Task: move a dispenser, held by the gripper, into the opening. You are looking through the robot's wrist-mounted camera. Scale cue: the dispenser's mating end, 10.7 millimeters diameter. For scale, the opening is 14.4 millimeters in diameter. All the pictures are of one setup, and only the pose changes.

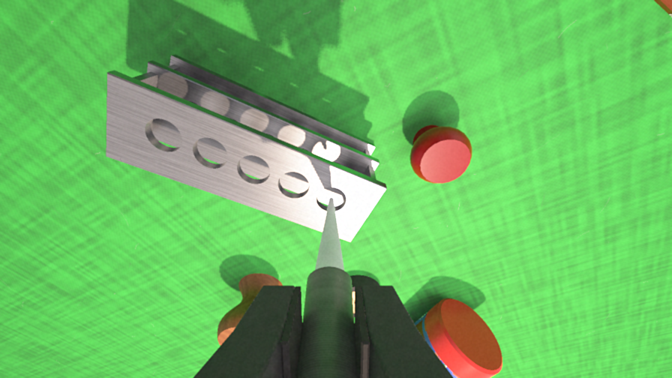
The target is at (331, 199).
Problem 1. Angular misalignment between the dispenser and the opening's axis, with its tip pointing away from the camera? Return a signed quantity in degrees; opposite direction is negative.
0
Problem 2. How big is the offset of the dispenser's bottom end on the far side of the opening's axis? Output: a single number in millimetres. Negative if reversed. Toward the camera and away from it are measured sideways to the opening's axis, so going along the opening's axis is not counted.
0

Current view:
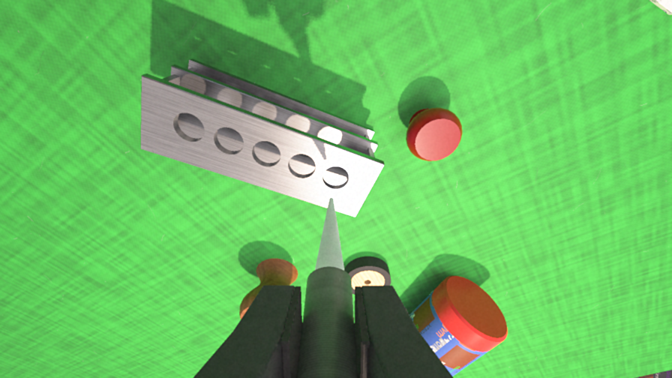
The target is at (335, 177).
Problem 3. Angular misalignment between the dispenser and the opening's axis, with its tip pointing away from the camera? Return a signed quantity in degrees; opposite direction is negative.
0
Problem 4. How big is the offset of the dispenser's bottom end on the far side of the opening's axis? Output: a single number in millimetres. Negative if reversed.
0

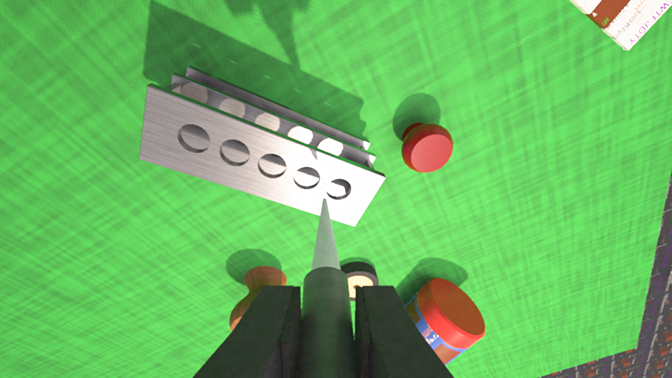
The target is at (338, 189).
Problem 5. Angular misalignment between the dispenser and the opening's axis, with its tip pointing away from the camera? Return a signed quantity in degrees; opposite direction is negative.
0
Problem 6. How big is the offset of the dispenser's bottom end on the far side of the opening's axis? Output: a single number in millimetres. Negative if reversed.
-8

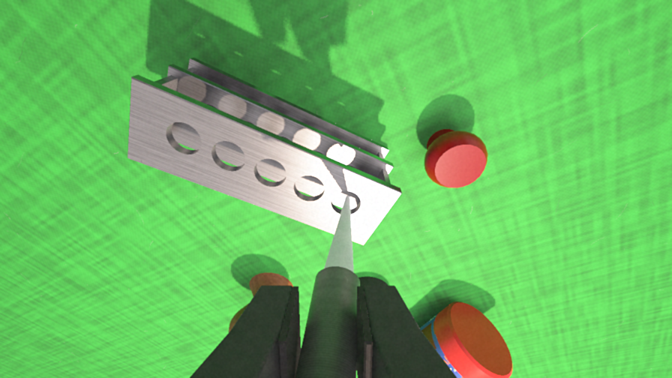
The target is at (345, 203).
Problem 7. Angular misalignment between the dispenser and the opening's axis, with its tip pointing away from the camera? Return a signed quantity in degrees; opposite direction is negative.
-1
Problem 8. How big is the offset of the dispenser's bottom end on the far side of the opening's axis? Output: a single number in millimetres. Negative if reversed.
-4

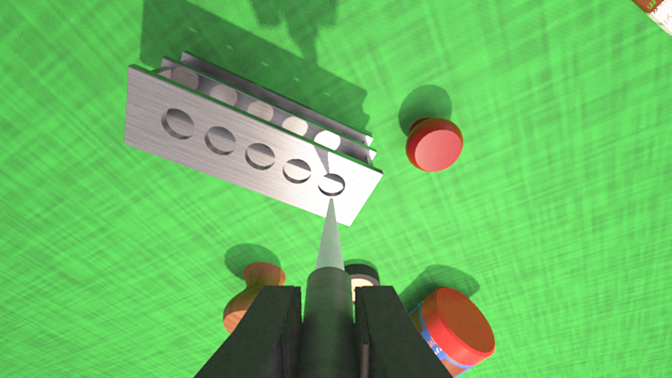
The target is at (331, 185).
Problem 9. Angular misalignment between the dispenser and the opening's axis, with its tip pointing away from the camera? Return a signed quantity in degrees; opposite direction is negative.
0
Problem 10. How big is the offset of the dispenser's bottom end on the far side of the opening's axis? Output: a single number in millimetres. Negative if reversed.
0

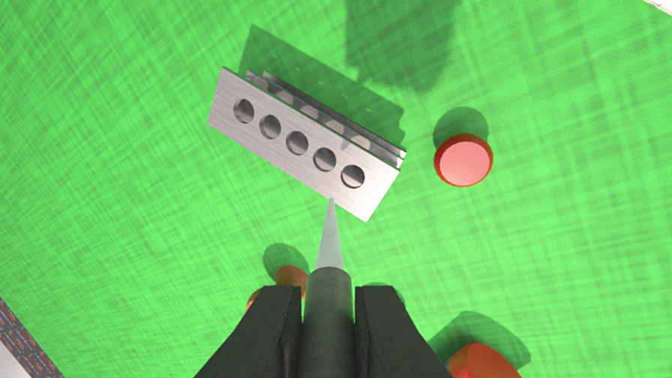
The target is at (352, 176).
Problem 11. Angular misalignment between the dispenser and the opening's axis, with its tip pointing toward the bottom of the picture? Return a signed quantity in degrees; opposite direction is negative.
-13
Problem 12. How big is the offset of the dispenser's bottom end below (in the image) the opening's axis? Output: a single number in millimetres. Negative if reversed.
2

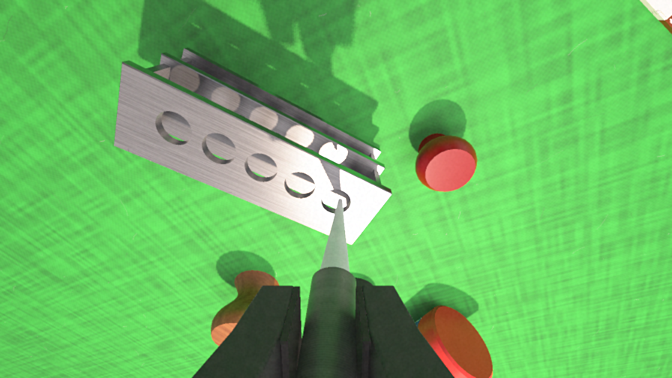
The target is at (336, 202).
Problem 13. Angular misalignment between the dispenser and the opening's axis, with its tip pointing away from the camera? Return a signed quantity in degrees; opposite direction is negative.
0
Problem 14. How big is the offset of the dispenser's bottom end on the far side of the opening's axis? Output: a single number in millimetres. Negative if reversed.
-1

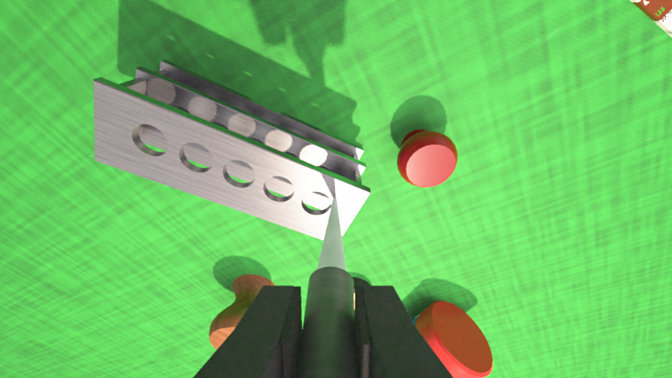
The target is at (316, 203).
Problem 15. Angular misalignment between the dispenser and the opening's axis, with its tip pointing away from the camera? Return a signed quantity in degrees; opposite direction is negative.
0
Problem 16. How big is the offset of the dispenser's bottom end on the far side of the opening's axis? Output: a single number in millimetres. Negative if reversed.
-4
